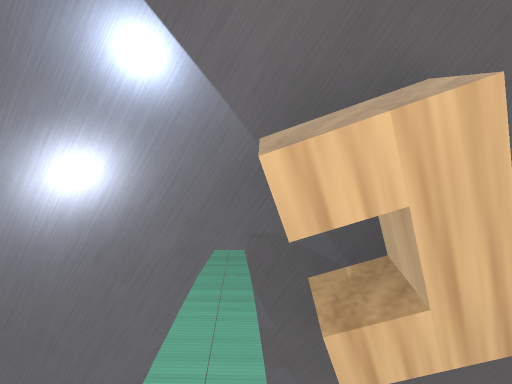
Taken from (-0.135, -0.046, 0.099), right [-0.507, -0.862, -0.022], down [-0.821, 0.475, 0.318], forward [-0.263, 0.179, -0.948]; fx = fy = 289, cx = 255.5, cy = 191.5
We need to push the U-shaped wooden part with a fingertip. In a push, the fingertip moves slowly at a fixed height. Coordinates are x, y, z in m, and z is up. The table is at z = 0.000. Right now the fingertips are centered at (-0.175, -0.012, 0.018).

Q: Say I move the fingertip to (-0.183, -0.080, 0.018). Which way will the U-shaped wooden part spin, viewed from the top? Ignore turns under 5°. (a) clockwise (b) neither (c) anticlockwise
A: a

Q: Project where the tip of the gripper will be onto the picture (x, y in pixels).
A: (445, 183)
